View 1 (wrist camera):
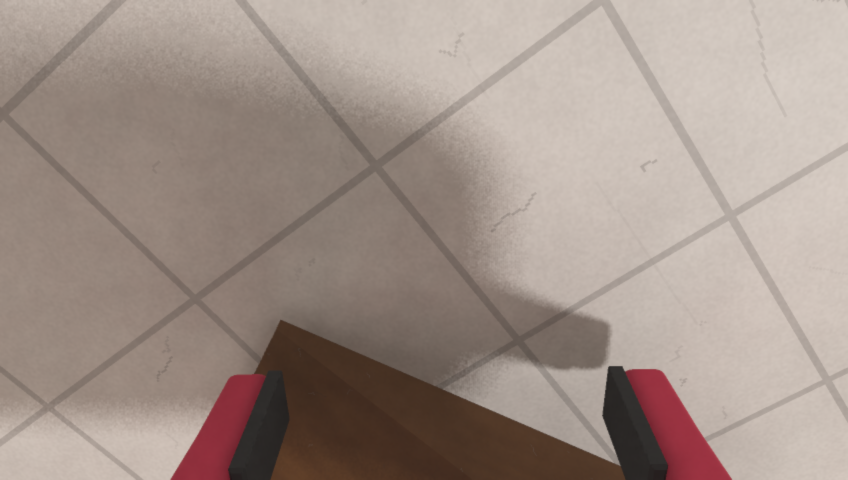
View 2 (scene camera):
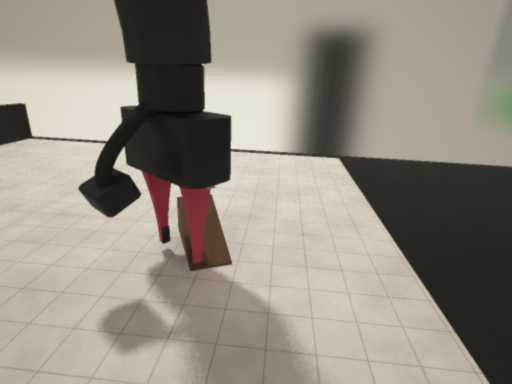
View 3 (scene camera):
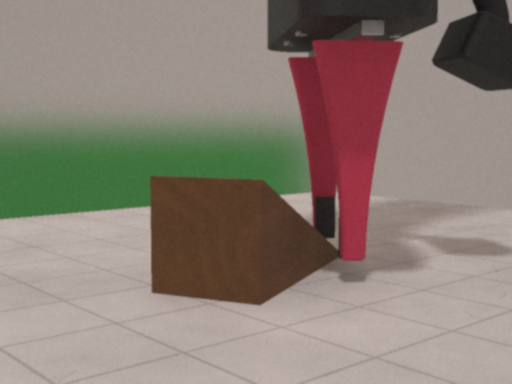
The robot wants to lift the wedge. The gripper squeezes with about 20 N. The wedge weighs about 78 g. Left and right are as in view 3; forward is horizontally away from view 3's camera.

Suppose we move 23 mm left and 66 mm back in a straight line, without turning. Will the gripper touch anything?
Yes
